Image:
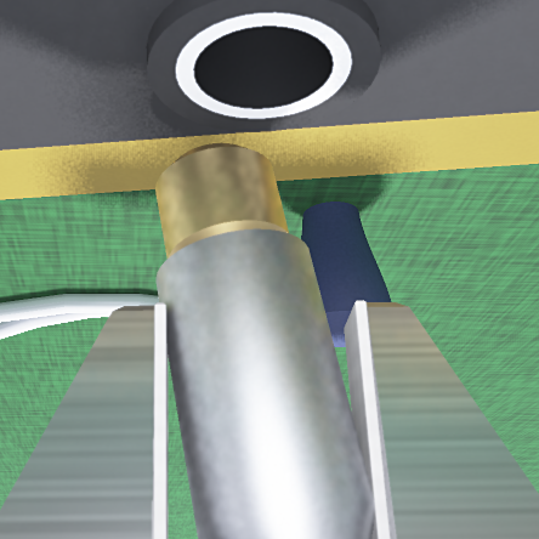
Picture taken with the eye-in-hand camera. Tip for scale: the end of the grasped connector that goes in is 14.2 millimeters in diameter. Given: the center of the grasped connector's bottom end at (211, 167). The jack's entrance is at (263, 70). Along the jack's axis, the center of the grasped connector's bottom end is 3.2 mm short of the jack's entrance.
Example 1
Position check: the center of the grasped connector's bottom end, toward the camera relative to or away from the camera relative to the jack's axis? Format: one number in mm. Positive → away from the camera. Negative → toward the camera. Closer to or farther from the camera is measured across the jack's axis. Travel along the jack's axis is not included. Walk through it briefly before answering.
Tip at (211, 167), jack at (263, 70)
Gap along the axis ≈ 3.2 mm
Pushed straight in, it lands at (210, 144)
Its miss has a component of 72.0 px away from the camera
Scale that way ≈ 4.9 px/mm
Offset = 72.0 / 4.9 = 14.7 mm
=> 14.7

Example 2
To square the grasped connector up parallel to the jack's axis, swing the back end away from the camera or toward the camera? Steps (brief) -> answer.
If it were straight, the grasped connector would be seen about 60° from end-on
It's seen about 56° from end-on
Its back end leans 60 - 56 = 4° toward the camera, so its tip points away from the camera
=> Away

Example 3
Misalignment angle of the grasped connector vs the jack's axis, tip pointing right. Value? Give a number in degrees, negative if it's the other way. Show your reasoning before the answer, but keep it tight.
Tip at (211, 167)
30 mm back along its center line: (261, 405)
If it were straight, that would be at (217, 415)
The difference has a component of 44.3 px right
At about 9.59 px/mm, that's 44.3 / 9.59 = 4.6 mm
Its back end leans asin(4.6 / 30) = 9° that way, so its tip points left
=> -9

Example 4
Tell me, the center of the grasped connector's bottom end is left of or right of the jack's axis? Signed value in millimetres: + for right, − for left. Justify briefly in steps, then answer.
Tip at (211, 167), jack at (263, 70)
Gap along the axis ≈ 3.2 mm
Pushed straight in, it lands at (210, 144)
Its miss has a component of 55.1 px left
Scale that way ≈ 8.82 px/mm
Offset = 55.1 / 8.82 = 6.2 mm
=> -6.2

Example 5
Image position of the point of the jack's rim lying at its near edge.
(263, 25)

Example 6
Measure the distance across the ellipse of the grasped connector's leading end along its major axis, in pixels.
82

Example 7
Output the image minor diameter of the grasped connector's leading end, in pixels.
45

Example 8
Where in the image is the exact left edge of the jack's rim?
(193, 73)

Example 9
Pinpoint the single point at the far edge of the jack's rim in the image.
(262, 108)

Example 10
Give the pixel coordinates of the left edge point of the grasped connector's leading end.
(170, 174)

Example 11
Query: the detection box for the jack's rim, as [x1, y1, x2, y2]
[193, 25, 333, 109]

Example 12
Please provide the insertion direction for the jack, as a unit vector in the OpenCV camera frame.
[-0.01, -0.90, 0.43]

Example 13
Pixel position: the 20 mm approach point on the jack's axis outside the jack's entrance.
(272, 240)
